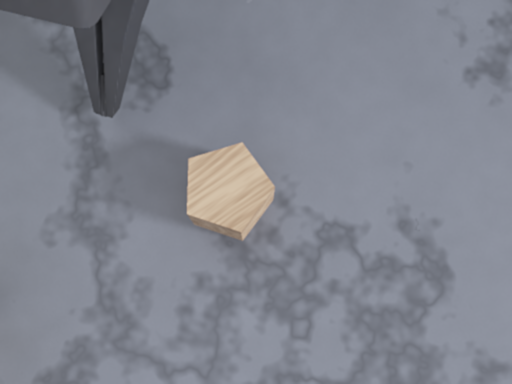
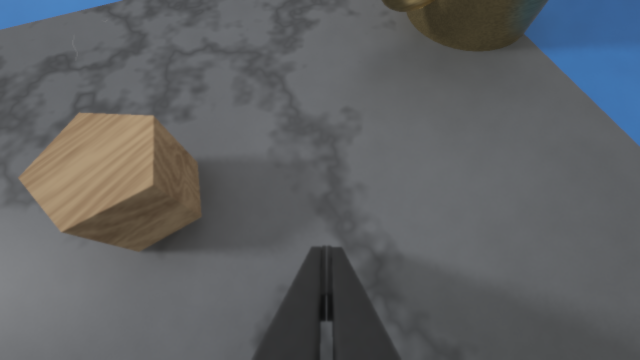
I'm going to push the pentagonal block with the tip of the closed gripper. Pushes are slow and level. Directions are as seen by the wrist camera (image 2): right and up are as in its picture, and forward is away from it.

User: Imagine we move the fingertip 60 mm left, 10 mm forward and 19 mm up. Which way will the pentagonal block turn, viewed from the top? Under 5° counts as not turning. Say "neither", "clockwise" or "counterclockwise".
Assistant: neither

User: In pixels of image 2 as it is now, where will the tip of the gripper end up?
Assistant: (166, 198)
